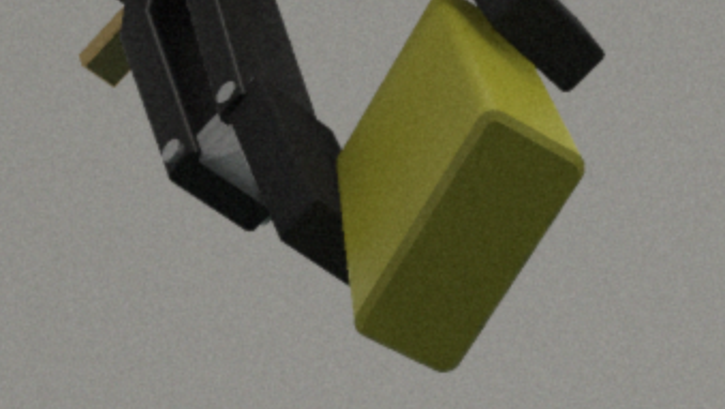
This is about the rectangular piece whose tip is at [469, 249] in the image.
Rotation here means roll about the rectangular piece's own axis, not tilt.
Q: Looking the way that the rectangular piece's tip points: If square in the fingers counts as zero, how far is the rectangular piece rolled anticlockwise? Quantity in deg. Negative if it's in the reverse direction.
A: -14
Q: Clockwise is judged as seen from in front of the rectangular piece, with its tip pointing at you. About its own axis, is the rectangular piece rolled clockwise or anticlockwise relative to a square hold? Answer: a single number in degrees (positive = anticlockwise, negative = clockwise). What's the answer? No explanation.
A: 14
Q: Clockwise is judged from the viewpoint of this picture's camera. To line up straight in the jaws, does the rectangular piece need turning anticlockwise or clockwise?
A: Clockwise
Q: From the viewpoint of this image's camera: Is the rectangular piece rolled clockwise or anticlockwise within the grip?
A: Anticlockwise
